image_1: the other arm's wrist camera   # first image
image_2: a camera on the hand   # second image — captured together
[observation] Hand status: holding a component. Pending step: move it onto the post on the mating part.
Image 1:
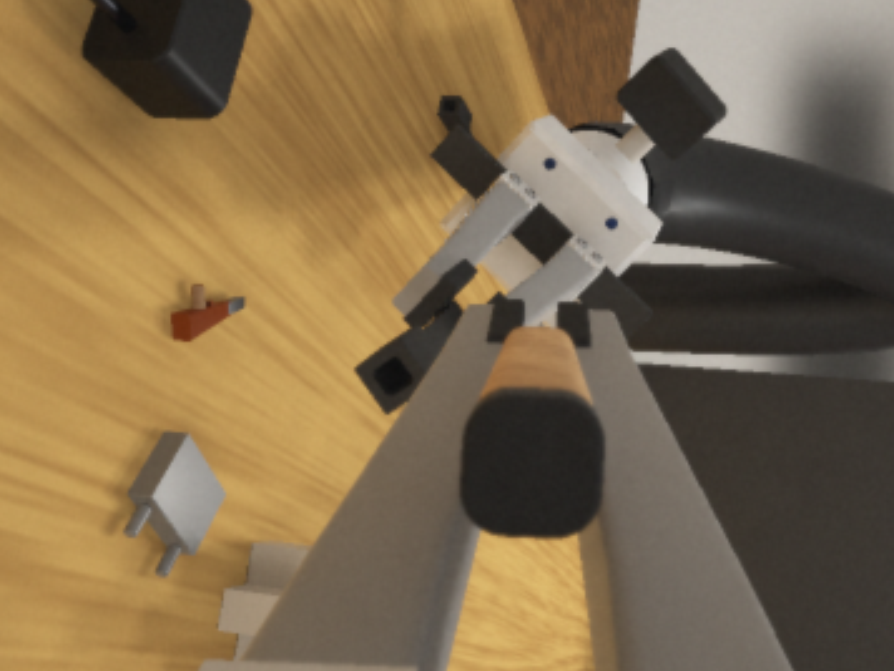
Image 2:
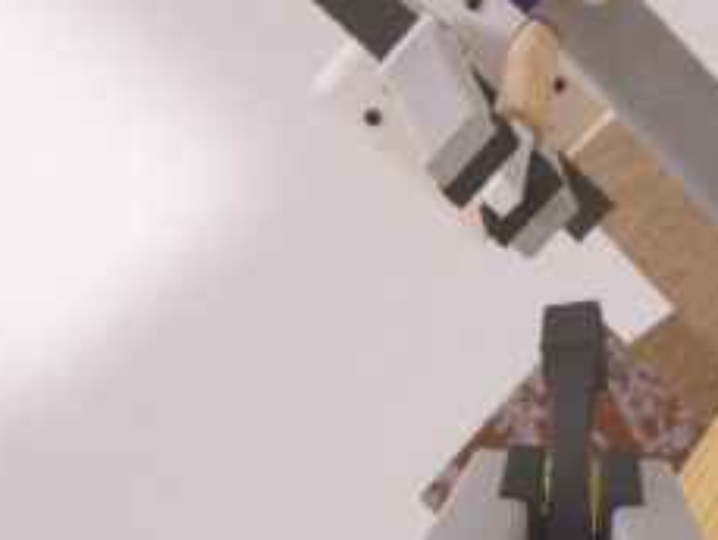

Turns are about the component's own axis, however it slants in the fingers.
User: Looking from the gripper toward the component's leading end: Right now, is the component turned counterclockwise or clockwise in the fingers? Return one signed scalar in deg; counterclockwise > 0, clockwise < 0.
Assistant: +12.1

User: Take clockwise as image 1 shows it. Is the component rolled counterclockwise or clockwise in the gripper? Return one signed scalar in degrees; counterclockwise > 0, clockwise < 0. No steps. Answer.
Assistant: -12.1

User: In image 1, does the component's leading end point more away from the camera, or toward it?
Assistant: toward
